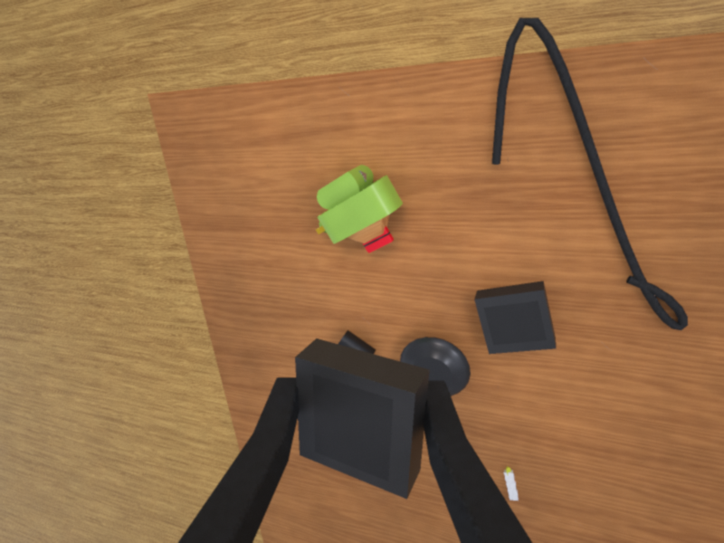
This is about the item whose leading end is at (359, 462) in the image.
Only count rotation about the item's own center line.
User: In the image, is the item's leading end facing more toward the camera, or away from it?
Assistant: Away
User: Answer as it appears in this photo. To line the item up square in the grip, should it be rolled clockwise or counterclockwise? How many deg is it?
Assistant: 25° counterclockwise
